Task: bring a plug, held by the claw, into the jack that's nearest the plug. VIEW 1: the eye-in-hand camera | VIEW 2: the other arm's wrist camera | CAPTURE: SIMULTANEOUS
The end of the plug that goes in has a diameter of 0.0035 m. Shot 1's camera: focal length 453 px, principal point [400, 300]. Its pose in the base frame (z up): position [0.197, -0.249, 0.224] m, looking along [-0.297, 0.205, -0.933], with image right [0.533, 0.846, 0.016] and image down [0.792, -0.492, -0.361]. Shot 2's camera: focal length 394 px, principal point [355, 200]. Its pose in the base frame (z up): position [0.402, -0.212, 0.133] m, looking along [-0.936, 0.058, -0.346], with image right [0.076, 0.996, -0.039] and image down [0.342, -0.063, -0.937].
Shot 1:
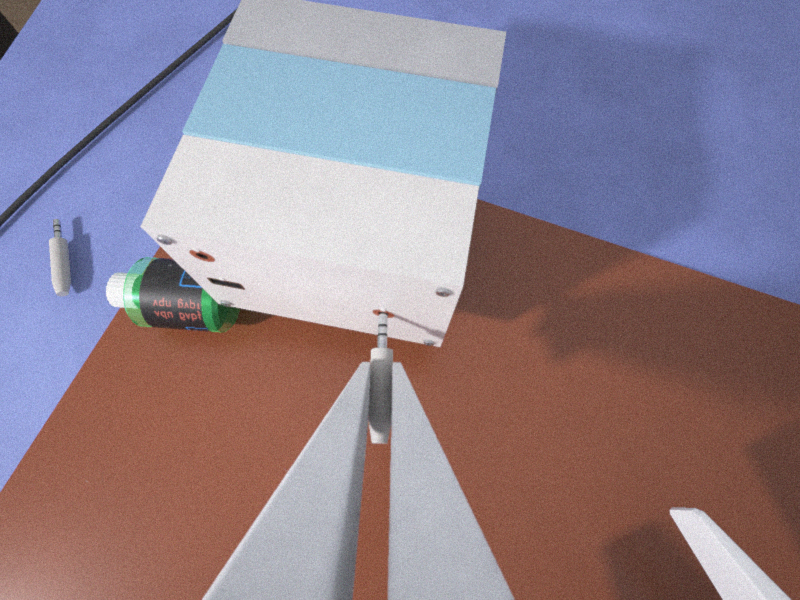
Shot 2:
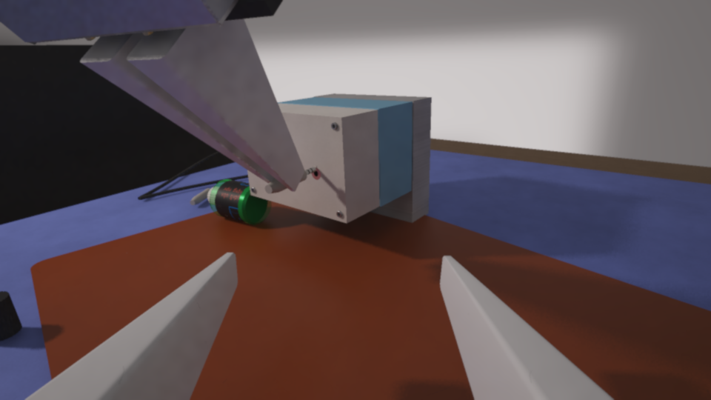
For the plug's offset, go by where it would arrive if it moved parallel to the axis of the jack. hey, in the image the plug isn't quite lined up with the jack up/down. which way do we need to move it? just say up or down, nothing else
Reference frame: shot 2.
down
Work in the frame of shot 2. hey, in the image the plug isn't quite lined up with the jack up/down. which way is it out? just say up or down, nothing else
up
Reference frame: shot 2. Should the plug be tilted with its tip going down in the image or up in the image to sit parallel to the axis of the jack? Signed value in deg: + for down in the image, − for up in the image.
3
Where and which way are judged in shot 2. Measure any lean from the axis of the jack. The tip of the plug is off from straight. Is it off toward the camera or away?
away
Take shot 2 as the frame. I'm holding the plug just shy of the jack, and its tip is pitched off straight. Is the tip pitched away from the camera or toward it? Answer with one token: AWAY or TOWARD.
AWAY
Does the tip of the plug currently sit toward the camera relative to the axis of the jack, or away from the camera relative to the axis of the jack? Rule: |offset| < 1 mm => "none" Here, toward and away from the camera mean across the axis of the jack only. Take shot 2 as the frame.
Toward
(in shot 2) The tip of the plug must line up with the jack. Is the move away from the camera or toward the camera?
Away
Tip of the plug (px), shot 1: [383, 314]
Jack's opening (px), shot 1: [383, 313]
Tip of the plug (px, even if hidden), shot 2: [314, 169]
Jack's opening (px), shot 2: [316, 173]
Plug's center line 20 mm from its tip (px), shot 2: [296, 177]
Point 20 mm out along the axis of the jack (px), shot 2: [293, 181]
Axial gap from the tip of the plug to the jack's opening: 1.6 mm
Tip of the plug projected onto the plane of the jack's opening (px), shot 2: [315, 168]
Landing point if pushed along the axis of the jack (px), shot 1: [383, 310]
